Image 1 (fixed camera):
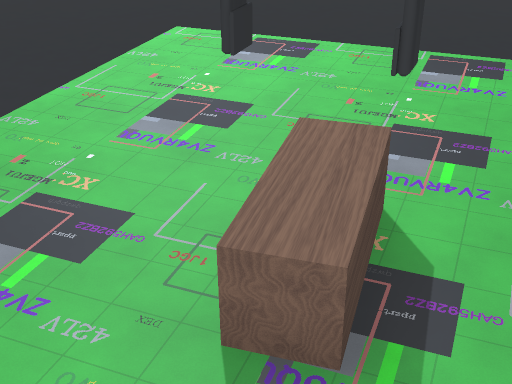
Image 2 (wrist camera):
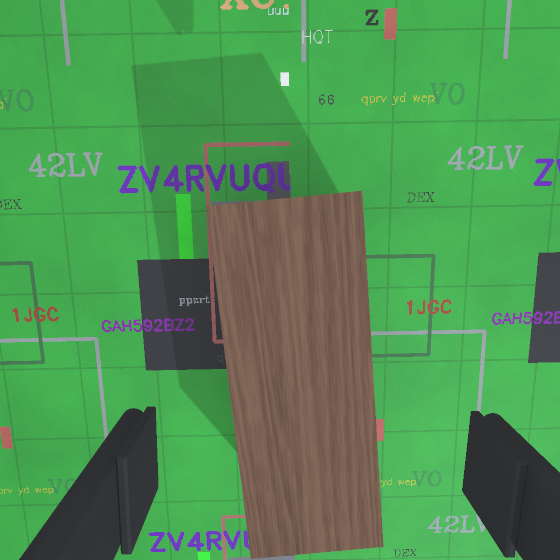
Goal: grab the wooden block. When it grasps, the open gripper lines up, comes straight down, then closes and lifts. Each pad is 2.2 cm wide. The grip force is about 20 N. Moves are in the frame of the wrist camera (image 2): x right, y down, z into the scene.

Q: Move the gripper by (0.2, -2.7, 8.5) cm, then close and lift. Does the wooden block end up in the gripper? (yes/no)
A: yes

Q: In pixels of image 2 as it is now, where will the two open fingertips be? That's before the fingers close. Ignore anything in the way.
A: (218, 311) and (386, 313)

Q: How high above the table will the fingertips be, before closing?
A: 4.3 cm

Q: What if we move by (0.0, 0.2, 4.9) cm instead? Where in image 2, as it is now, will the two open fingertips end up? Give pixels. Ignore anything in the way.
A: (197, 398) and (406, 401)

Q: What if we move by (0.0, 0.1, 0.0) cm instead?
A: (157, 453) and (465, 456)

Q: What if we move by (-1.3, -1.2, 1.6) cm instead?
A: (125, 380) and (393, 384)

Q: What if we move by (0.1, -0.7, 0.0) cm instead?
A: (163, 420) and (470, 424)
